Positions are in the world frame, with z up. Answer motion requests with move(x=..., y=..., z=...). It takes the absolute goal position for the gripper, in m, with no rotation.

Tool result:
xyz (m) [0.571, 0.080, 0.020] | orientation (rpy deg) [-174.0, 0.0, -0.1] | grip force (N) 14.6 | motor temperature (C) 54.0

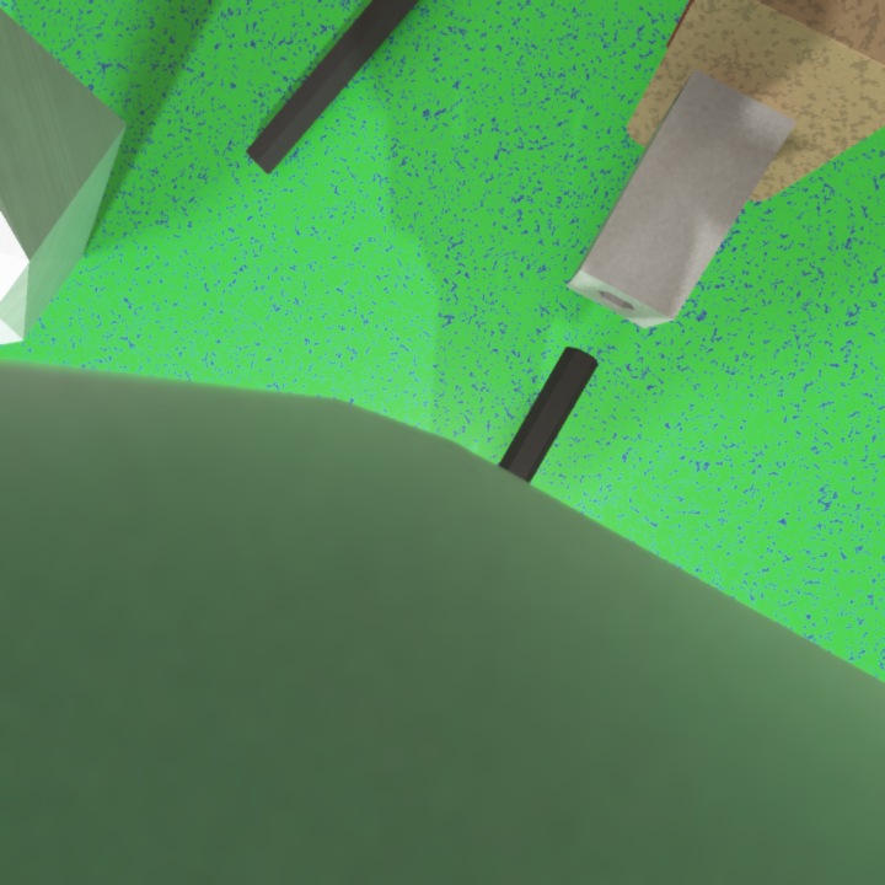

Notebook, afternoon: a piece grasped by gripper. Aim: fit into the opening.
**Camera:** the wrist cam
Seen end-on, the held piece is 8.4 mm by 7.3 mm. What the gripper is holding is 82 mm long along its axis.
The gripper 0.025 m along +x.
move(x=0.596, y=0.080, z=0.020)

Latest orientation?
[-174.0, 0.0, -0.1]
